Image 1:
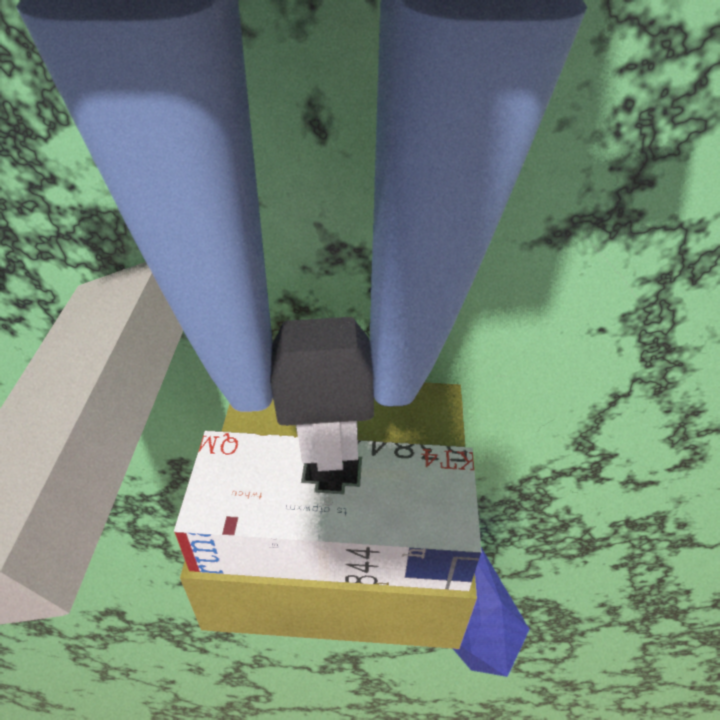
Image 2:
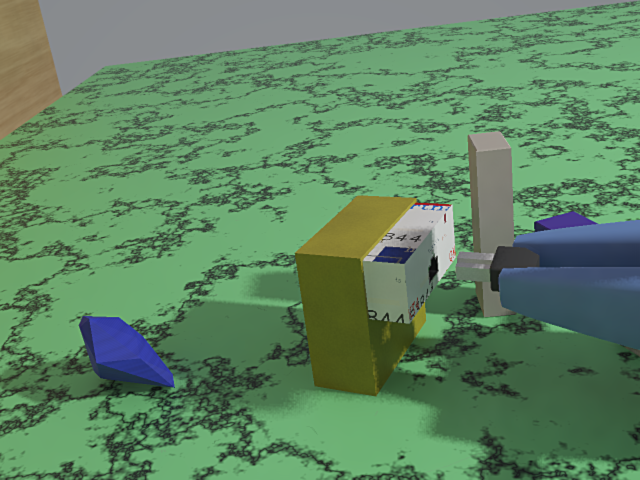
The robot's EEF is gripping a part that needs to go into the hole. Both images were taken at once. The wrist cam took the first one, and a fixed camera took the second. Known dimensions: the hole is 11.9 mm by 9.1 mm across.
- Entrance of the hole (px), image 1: (332, 469)
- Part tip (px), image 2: (458, 265)
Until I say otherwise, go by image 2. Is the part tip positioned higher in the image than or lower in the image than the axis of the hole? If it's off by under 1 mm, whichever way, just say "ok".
Higher
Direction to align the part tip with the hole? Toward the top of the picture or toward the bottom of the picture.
Down
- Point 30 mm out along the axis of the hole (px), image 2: (502, 275)
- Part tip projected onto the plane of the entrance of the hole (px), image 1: (330, 480)
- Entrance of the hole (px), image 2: (433, 269)
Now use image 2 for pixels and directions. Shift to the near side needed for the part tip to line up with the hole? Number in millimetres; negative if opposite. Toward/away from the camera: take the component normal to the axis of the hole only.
-1.3
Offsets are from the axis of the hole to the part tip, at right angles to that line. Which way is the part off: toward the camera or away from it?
Toward the camera, 1.3 mm.
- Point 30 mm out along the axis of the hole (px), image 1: (330, 378)
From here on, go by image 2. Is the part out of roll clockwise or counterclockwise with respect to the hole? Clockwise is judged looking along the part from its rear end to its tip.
Counterclockwise
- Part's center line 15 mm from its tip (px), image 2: (494, 268)
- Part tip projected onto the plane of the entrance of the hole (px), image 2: (433, 263)
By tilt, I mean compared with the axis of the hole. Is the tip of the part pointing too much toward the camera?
Yes
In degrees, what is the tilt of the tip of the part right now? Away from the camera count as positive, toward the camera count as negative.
-3°
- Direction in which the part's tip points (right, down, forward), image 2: [-0.91, -0.06, 0.40]
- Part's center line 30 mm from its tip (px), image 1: (319, 344)
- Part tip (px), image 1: (329, 449)
